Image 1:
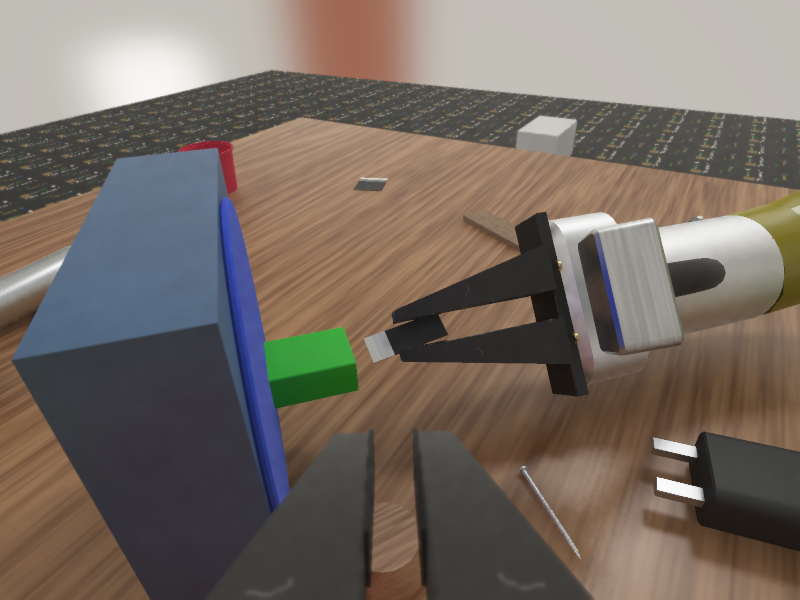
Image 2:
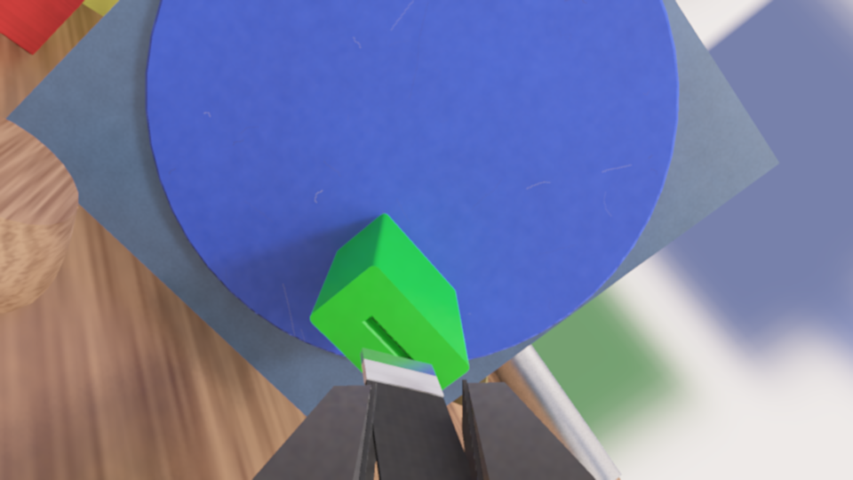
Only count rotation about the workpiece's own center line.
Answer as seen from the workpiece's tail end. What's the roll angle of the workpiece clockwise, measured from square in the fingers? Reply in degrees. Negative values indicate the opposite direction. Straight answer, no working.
21
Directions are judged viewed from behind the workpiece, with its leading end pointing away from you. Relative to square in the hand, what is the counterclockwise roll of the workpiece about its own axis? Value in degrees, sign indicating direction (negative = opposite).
-21
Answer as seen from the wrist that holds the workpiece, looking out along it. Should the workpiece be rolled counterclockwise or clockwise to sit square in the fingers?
counterclockwise
